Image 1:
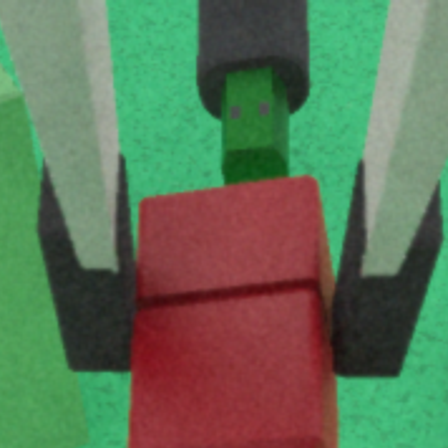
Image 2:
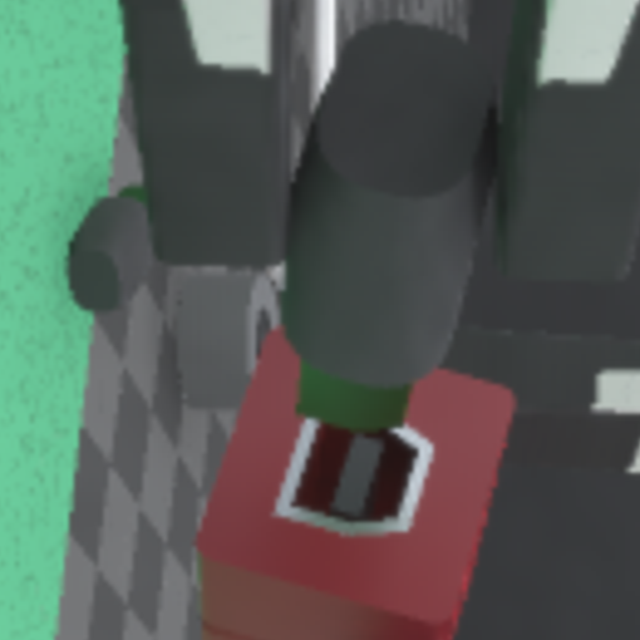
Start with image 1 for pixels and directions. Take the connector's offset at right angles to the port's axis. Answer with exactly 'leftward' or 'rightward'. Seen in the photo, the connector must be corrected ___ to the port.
leftward
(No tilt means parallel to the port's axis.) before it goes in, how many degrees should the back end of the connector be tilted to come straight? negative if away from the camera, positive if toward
-1.7°
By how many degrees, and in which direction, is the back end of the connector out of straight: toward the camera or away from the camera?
1.7°, toward the camera
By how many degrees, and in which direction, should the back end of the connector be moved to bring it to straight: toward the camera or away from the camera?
1.7°, away from the camera
